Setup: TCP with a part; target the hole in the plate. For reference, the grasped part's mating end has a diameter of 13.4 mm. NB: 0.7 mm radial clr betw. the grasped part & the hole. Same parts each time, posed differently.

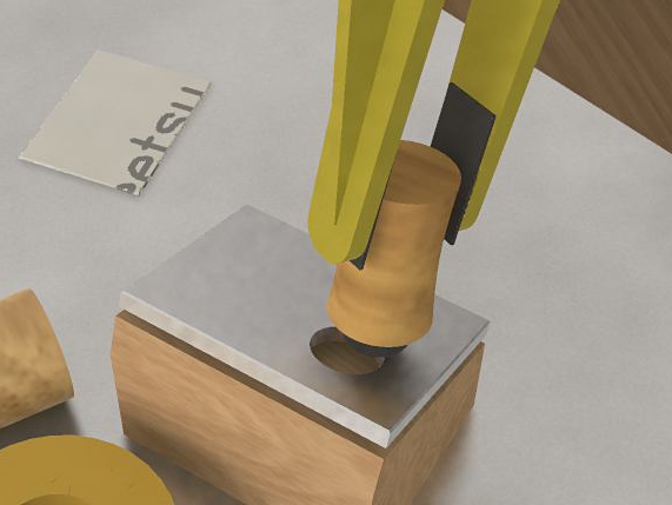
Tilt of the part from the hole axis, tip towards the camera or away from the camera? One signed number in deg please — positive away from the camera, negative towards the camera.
5

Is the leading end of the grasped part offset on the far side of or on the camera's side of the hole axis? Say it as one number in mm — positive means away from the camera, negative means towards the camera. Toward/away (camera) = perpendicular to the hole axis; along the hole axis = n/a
4.4

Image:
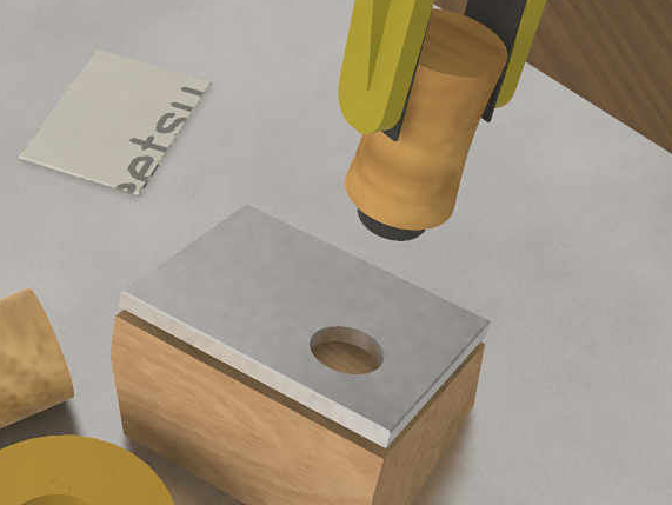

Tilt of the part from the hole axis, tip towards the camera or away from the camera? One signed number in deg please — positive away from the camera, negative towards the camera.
7

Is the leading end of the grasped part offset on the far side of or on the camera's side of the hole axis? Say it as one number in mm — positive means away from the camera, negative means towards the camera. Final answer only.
3.6
